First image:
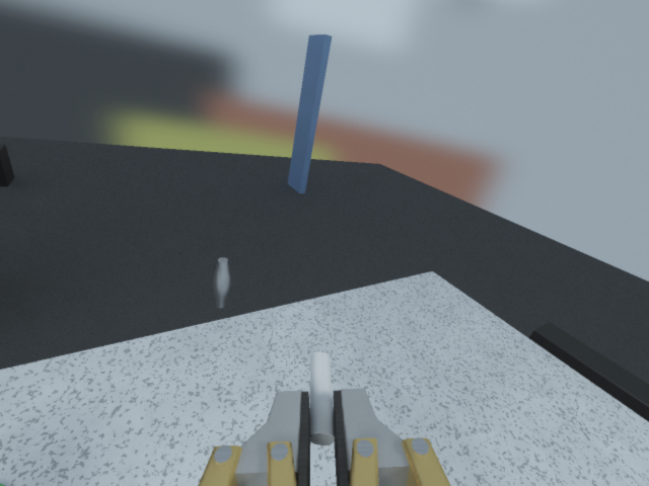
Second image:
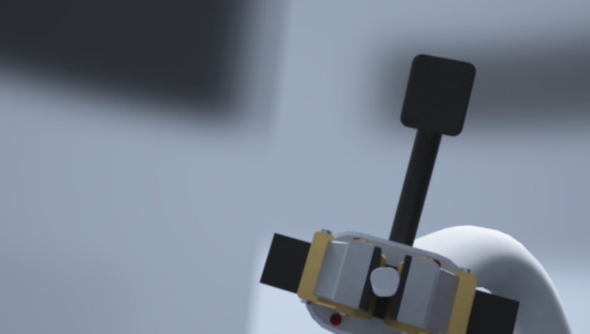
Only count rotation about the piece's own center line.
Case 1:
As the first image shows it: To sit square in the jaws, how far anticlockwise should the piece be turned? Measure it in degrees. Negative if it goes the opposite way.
19

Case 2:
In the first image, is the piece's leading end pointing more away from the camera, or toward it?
Away

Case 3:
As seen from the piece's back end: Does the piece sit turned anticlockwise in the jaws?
No
